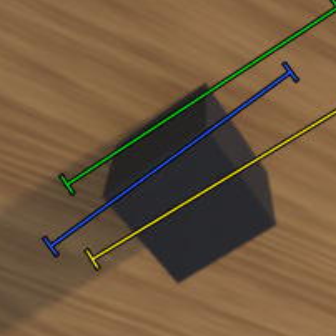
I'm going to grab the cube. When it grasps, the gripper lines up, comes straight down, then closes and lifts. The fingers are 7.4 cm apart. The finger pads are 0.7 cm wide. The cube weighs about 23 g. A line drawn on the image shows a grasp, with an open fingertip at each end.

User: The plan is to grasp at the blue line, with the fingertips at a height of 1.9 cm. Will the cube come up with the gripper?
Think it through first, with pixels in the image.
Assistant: Open fingertips: [50, 246] and [290, 72]
Way in: clear.
The fingers overlap it by 1.0 cm from their tips.
Width at the pads: 2.8 cm
Once gripped, the pads press on it head-on.
Weight: about 23 g
Center of mass: [191, 183], 1.0 cm horizontally from the middle of where it's gripped
The pads can hold that.
Answer: Yes.
